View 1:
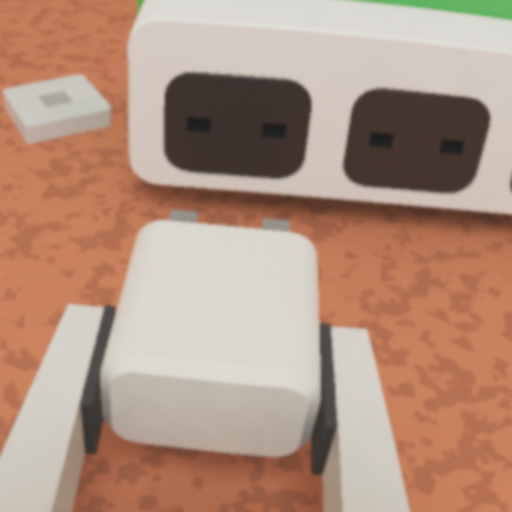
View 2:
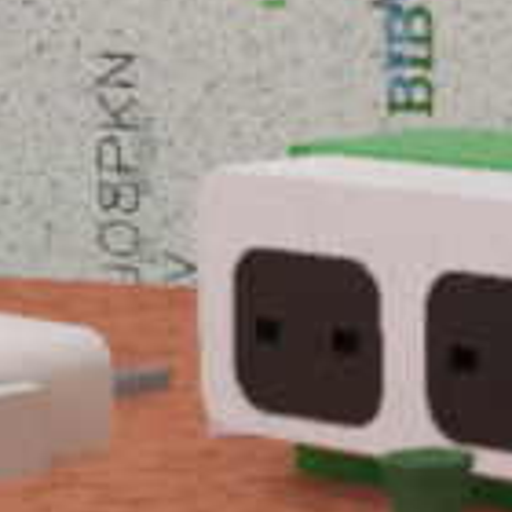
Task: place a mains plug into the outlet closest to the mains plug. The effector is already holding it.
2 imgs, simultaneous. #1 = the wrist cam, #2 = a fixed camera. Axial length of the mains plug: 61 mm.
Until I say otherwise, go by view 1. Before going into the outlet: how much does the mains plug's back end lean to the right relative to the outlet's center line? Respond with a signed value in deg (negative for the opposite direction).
-1
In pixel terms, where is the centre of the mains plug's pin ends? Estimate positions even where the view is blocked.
[230, 220]
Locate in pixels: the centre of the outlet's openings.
[236, 127]
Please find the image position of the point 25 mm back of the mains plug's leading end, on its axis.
[222, 288]
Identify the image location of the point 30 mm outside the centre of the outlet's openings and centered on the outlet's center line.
[232, 183]
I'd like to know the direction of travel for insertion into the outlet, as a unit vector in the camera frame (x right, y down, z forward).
[0.12, -0.58, 0.80]
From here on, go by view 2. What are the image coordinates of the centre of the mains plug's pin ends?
[124, 370]
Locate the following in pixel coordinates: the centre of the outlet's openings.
[306, 336]
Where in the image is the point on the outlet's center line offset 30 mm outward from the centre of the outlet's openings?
[191, 358]
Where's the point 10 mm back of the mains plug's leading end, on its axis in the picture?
[81, 378]
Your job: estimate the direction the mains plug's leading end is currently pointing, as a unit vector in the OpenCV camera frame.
[0.59, -0.08, 0.81]
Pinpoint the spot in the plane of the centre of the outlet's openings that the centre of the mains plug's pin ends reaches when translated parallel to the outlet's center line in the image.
[306, 337]
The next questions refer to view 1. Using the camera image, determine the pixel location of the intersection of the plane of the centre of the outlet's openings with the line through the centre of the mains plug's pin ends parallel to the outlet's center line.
[236, 127]
